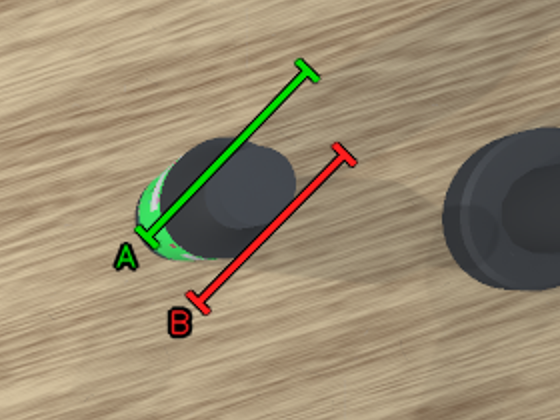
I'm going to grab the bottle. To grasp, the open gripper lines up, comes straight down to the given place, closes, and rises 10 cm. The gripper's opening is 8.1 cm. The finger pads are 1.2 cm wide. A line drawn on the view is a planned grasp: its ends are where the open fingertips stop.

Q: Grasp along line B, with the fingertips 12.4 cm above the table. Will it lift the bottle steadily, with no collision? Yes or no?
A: No
